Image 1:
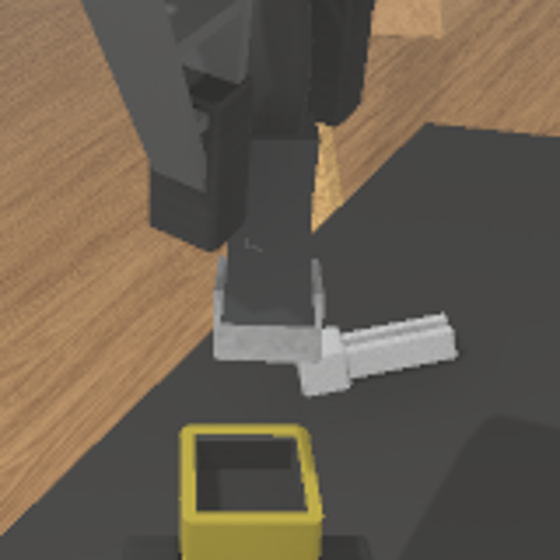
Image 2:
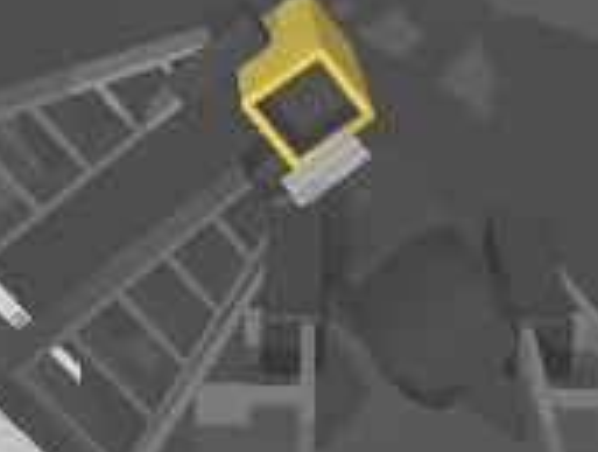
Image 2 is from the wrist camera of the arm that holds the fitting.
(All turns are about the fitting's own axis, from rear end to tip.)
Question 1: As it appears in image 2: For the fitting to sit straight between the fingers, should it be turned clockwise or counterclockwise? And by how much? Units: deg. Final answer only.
32° clockwise
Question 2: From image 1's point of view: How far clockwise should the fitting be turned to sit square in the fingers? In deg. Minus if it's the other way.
32
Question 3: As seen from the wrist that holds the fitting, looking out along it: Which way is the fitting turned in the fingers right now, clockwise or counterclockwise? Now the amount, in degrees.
32° counterclockwise
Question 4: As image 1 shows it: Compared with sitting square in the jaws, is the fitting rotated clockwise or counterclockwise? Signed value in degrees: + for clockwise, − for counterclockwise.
-32
